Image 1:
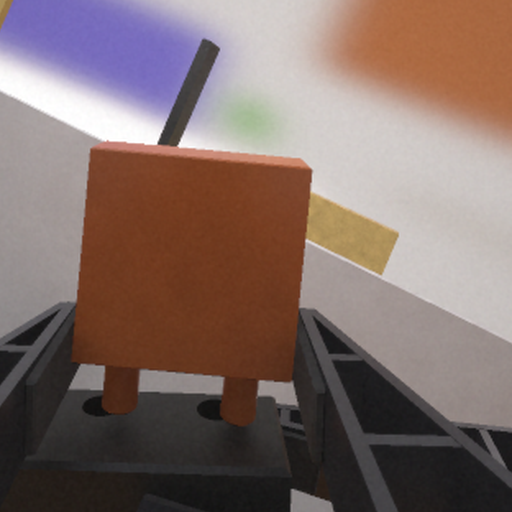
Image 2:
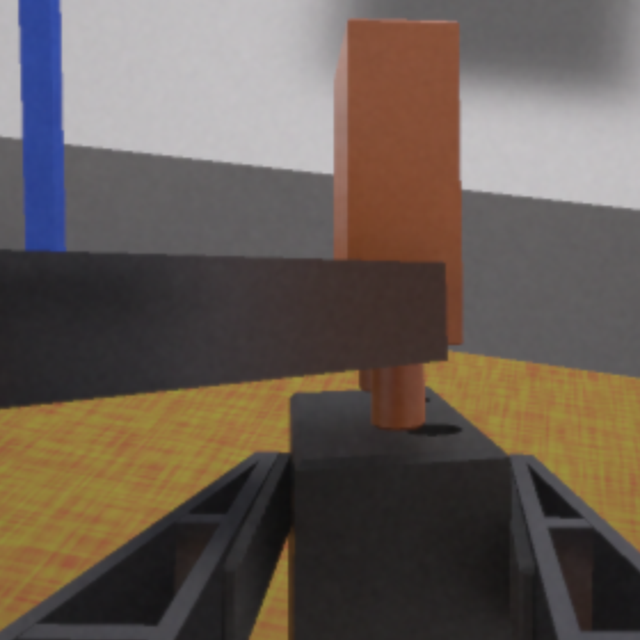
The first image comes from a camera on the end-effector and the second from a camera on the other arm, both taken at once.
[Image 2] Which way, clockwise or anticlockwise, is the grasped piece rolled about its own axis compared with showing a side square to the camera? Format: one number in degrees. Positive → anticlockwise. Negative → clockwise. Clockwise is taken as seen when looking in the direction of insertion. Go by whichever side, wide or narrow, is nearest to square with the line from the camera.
6.0

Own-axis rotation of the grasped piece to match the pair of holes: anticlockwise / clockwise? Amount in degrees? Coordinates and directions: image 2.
anticlockwise, 1.4°

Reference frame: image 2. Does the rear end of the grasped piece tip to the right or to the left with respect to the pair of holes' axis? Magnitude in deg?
right, 0.3°

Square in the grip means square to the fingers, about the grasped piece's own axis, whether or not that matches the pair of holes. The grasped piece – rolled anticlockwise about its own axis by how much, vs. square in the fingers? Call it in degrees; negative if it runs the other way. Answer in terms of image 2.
0.0

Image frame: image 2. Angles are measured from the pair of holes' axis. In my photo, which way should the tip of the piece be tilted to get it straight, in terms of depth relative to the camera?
Toward the camera

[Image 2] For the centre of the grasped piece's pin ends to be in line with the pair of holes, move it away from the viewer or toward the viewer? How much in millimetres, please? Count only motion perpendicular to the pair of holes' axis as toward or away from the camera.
away, 6 mm
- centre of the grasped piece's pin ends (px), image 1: (178, 411)
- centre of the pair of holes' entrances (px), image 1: (159, 407)
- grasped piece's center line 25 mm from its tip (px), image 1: (188, 309)
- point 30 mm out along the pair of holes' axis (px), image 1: (164, 289)
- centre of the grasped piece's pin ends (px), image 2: (388, 405)
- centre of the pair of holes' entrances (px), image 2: (419, 413)
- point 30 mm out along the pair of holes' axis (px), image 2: (416, 248)
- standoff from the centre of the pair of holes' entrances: 3 mm
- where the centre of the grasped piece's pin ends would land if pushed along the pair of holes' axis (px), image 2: (388, 420)
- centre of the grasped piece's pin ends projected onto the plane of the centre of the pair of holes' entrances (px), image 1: (177, 422)

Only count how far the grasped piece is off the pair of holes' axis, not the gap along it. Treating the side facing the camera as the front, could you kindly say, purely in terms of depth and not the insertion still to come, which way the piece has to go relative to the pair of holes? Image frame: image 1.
Toward the back

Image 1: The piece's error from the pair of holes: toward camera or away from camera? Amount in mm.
Toward camera, 6 mm.

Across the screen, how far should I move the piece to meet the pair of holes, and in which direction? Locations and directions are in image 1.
5 mm to the left

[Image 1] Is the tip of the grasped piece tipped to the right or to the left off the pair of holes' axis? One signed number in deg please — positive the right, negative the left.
-2.4

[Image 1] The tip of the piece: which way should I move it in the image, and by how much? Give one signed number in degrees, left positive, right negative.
-2.4°
